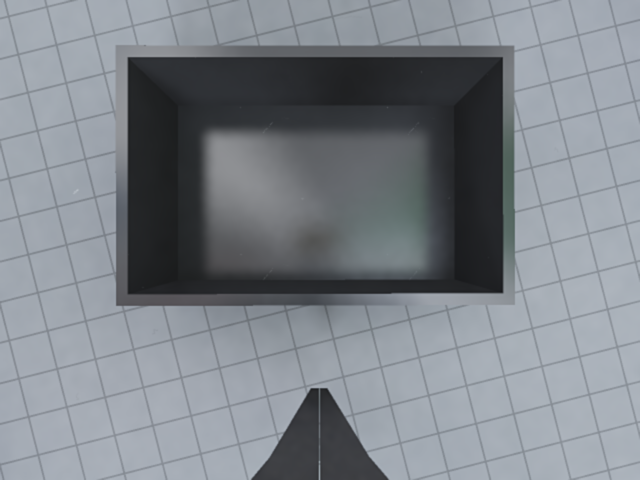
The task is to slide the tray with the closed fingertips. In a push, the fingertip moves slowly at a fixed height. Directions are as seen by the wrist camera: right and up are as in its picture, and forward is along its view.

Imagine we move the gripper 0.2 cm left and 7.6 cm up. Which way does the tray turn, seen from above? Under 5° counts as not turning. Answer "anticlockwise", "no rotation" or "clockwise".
no rotation

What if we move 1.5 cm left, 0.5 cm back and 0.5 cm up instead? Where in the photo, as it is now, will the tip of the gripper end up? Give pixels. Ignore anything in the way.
(281, 390)

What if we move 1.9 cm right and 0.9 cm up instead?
(364, 374)
